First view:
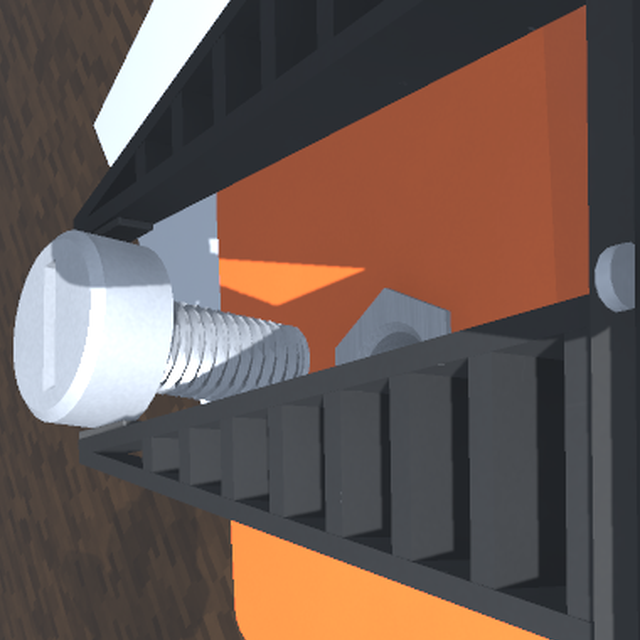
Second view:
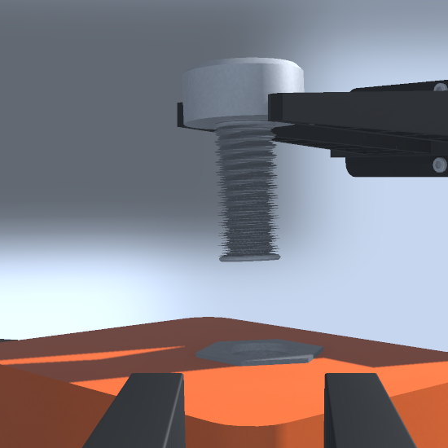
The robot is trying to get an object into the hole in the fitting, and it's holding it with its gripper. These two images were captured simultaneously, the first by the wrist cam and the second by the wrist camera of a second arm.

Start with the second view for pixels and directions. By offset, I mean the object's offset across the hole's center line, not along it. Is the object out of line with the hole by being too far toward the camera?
Yes
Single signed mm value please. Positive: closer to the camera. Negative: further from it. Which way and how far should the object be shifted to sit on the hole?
-2.3
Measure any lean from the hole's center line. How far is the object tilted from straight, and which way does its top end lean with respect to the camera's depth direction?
3 degrees, top end away from the camera
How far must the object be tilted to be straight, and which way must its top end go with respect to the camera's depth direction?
3 degrees, top end toward the camera
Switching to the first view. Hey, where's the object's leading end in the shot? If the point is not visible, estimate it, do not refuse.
(283, 368)
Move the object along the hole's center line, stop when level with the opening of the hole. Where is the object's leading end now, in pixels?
(375, 377)
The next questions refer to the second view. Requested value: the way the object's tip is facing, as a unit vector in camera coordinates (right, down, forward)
[0.04, 1.00, 0.00]
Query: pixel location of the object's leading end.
(250, 260)
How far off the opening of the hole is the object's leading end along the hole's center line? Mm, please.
22.9 mm
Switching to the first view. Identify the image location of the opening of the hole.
(388, 374)
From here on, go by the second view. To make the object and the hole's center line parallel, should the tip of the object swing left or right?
Left
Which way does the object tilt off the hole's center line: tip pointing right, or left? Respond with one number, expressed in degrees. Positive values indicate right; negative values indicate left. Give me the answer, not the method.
+2
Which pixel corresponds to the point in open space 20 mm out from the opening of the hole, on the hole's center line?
(260, 271)
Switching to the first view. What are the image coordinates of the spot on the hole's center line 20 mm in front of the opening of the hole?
(308, 366)
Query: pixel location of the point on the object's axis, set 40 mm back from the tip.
(94, 334)
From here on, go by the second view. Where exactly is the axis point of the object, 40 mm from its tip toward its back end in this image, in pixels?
(243, 101)
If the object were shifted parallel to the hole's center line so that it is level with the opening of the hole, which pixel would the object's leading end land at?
(250, 351)
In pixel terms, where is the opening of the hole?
(260, 349)
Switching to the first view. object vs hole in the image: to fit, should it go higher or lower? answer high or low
high
